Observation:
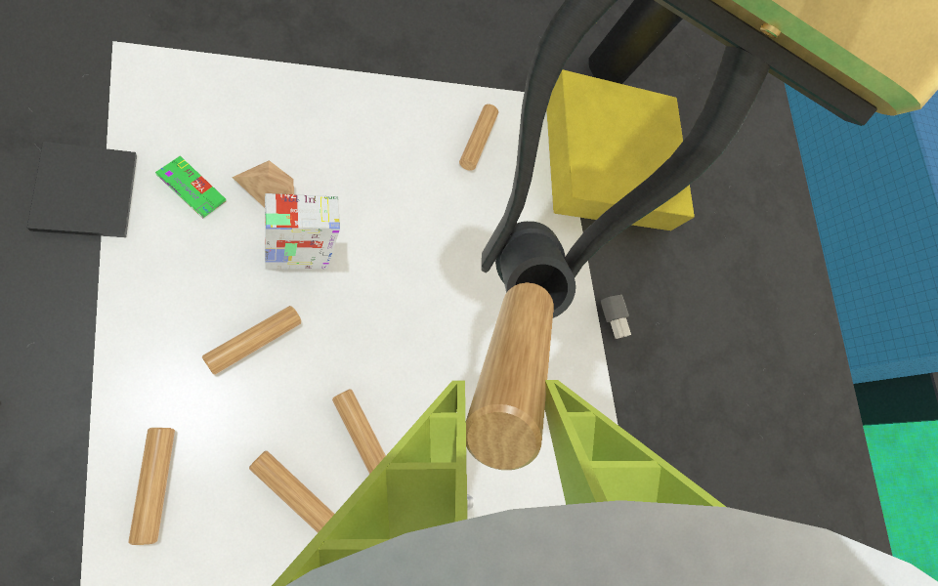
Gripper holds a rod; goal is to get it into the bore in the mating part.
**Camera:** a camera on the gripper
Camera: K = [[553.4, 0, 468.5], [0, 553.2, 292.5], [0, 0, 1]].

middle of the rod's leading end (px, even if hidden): [528, 305]
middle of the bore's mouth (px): [541, 289]
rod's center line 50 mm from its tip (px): [508, 402]
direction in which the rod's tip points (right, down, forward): [0.17, -0.37, 0.91]
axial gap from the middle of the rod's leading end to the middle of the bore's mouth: 9 mm
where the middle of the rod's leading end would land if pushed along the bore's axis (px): [524, 294]
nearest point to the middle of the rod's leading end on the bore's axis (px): [545, 300]
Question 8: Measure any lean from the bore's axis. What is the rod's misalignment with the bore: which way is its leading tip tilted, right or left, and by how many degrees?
Right, 11 degrees
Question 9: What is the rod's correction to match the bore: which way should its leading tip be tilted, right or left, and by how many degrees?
Left, 11 degrees
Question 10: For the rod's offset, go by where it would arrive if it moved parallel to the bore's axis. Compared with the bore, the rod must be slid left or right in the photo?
Right
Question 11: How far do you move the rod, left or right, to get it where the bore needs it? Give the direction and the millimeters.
5 mm right
